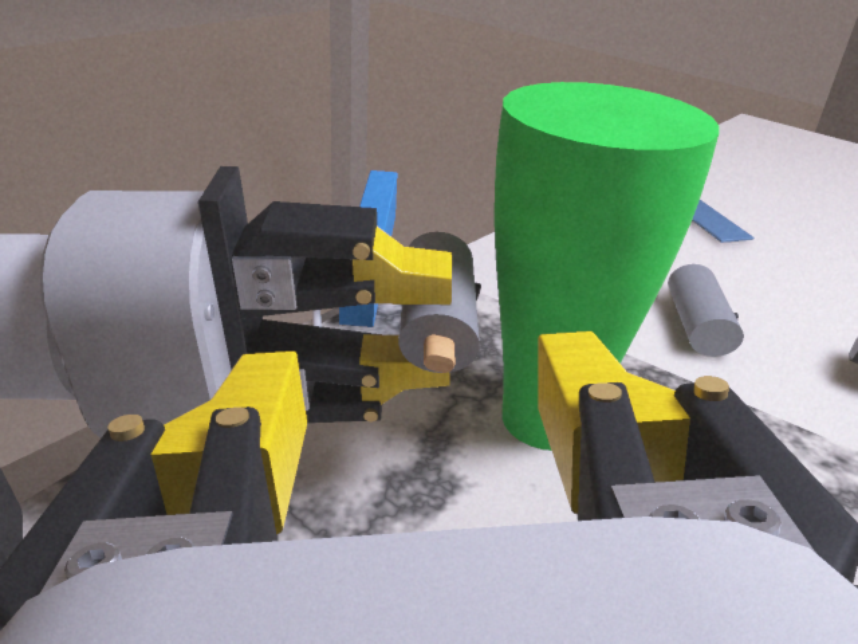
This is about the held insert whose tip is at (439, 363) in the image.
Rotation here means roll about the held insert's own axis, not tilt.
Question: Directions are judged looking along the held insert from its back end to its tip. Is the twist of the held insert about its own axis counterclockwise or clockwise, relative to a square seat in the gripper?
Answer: Counterclockwise

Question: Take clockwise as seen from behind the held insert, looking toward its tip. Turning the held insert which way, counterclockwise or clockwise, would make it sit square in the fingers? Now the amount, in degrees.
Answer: 16° clockwise

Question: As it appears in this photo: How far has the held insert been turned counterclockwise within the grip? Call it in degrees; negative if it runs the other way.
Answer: -16
